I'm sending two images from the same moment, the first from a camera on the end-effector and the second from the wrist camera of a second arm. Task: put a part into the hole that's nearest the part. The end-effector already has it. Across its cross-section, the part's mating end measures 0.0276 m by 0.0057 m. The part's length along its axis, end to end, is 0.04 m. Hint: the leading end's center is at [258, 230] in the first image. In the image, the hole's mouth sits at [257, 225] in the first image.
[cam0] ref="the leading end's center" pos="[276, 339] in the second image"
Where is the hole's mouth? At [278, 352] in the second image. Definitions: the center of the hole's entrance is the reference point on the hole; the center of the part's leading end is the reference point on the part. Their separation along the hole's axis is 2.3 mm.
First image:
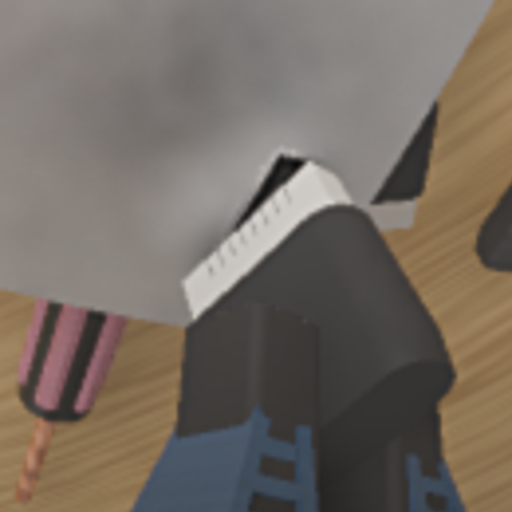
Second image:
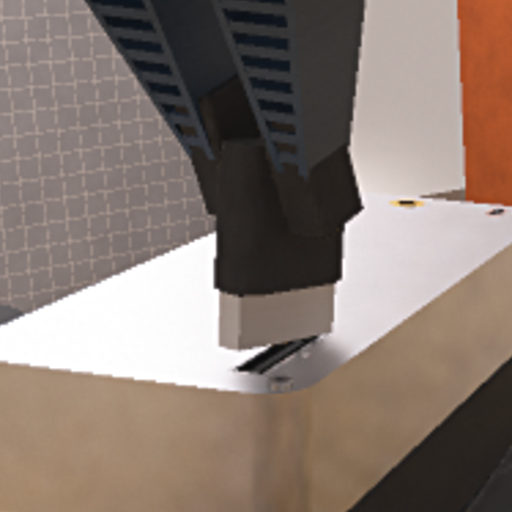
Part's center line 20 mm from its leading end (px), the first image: [298, 324]
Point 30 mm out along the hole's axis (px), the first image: [309, 380]
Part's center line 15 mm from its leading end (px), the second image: [279, 266]
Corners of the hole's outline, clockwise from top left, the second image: [231, 370], [292, 332], [321, 335], [262, 374]
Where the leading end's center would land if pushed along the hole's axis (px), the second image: [276, 350]
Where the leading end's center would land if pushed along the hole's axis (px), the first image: [255, 220]

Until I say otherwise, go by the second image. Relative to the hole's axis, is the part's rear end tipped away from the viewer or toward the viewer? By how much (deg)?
3.8° away

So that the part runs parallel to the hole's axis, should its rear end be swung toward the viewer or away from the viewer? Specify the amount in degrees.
3.8° toward

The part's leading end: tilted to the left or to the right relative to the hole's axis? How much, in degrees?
2.6° left

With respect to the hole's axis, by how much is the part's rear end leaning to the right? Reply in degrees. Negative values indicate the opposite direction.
+2.6

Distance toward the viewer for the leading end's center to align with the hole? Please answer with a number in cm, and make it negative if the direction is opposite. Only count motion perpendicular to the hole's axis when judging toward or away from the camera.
+0.12

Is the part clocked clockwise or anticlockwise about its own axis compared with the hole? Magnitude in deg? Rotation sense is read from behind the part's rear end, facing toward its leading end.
18.6° clockwise
